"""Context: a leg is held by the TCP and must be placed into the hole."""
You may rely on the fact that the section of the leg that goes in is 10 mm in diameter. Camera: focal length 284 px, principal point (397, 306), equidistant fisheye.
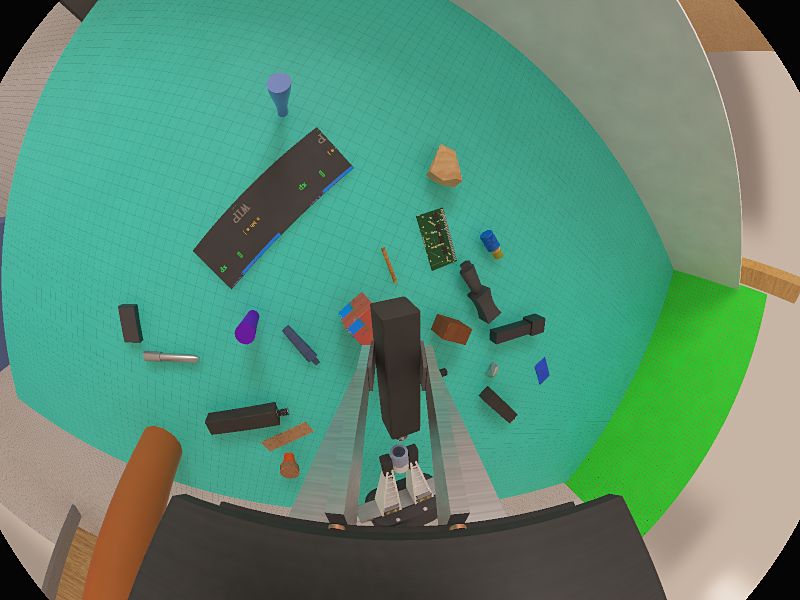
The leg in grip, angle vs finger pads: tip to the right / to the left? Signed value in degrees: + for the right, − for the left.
2

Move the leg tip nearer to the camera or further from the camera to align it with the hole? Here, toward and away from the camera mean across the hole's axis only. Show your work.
Tip at (401, 436), hole at (398, 451)
Gap along the axis ≈ 19.5 mm
Pushed straight in, it lands at (402, 448)
Its miss has a component of 3.1 px further from the camera
Scale that way ≈ 1.02 px/mm
Offset = 3.1 / 1.02 = 3.0 mm
Answer: nearer

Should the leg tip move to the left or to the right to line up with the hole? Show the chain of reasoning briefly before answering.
Tip at (401, 436), hole at (398, 451)
Gap along the axis ≈ 19.5 mm
Pushed straight in, it lands at (402, 448)
Its miss has a component of 4.0 px to the right
Scale that way ≈ 1.21 px/mm
Offset = 4.0 / 1.21 = 3.3 mm
Answer: left

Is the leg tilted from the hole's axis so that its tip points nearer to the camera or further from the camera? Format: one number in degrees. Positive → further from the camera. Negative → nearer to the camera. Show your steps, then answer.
Tip at (401, 436)
50 mm back along its center line: (398, 391)
If it were straight, that would be at (397, 397)
The difference has a component of 5.3 px further from the camera
At about 1.15 px/mm, that's 5.3 / 1.15 = 4.6 mm
Its rear end leans asin(4.6 / 50) = 5° that way, so its tip points nearer to the camera
Answer: -5
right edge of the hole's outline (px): (405, 451)
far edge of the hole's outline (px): (398, 446)
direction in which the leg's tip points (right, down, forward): [0.04, 0.89, 0.45]
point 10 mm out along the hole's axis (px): (398, 446)
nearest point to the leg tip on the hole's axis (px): (397, 440)
